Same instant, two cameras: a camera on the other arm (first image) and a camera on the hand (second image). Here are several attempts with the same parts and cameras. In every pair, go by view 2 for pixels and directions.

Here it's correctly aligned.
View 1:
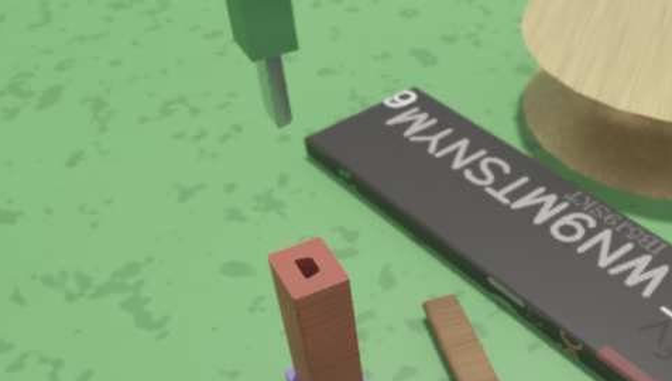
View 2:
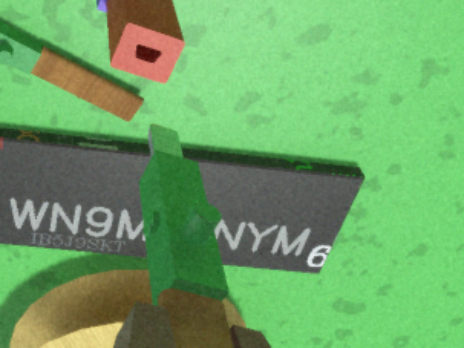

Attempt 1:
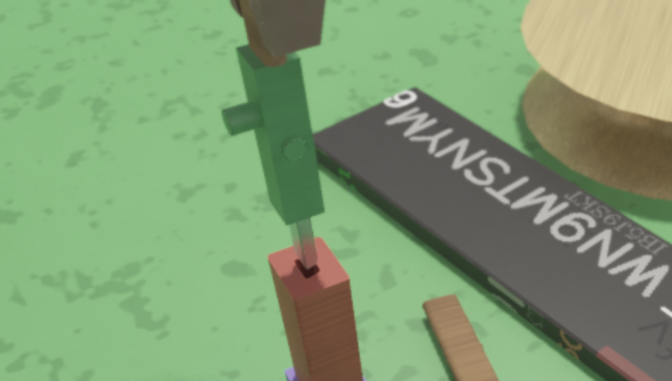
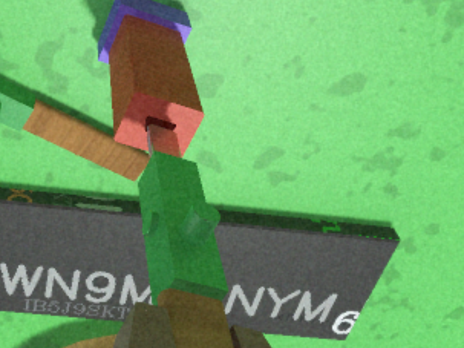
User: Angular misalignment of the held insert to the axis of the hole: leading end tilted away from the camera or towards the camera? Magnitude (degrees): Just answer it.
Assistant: 0°
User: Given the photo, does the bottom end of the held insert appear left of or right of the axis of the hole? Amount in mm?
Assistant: left, 0.1 mm
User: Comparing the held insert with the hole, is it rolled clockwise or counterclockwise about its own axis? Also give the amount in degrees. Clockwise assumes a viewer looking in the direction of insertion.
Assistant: 0°
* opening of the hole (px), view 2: (158, 127)
